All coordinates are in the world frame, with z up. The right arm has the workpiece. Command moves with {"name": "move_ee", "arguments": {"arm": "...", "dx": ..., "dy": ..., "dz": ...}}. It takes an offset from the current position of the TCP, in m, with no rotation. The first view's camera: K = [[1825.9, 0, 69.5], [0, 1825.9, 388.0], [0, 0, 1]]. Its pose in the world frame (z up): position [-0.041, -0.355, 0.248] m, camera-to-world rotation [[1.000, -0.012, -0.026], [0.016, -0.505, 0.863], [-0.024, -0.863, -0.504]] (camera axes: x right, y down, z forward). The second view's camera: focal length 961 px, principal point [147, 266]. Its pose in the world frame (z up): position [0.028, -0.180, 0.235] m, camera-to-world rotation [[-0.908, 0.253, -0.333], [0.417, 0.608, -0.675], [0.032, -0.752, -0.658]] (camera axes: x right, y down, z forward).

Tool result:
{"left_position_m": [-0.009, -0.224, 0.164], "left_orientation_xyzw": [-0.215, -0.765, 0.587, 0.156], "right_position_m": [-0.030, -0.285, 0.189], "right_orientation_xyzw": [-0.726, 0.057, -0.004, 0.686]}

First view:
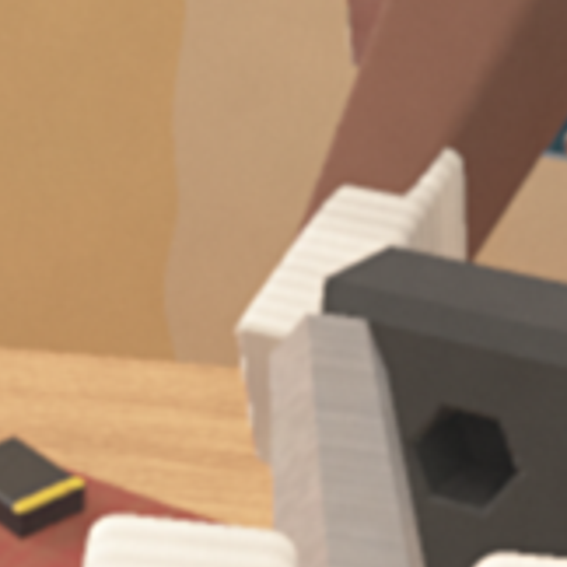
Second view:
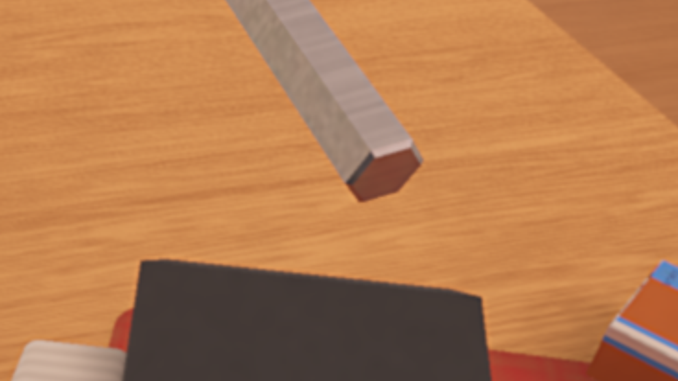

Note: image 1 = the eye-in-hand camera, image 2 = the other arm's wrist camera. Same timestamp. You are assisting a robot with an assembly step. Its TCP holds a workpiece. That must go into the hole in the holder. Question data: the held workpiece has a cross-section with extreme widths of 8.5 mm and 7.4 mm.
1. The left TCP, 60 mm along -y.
{"name": "move_ee", "arguments": {"arm": "left", "dx": 0.000, "dy": -0.060, "dz": 0.000}}
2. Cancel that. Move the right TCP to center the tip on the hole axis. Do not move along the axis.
{"name": "move_ee", "arguments": {"arm": "right", "dx": 0.005, "dy": -0.006, "dz": -0.009}}
